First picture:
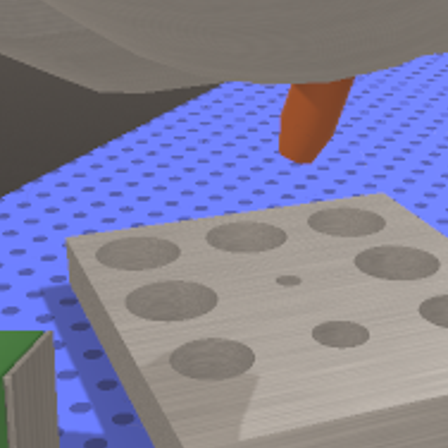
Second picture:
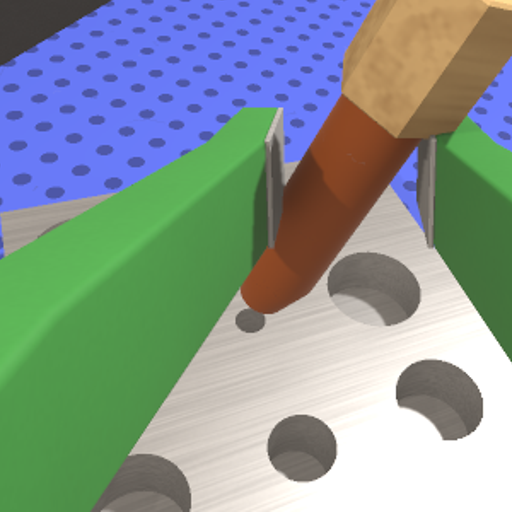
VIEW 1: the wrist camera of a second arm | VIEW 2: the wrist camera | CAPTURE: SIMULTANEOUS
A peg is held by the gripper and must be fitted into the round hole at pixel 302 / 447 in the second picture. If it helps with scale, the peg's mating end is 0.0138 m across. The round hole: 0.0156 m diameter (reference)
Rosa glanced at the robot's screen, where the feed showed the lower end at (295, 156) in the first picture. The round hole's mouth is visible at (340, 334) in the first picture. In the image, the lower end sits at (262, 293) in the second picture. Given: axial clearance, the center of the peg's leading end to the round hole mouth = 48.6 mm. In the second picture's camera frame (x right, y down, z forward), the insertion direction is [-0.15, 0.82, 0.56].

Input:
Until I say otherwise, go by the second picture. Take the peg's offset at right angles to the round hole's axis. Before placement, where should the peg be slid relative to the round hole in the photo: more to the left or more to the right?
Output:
It should be slid more to the right.
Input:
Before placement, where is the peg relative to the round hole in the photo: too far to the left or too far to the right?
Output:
It's too far to the left.
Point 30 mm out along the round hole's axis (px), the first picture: (344, 228)
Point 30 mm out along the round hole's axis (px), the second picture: (319, 363)
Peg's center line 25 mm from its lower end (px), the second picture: (322, 204)
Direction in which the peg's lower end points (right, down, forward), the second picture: [-0.46, 0.72, 0.53]
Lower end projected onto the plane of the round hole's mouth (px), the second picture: (245, 440)
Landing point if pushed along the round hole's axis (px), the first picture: (293, 332)
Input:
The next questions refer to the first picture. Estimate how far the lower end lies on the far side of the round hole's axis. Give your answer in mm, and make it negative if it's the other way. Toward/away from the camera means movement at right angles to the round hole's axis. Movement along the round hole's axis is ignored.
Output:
0
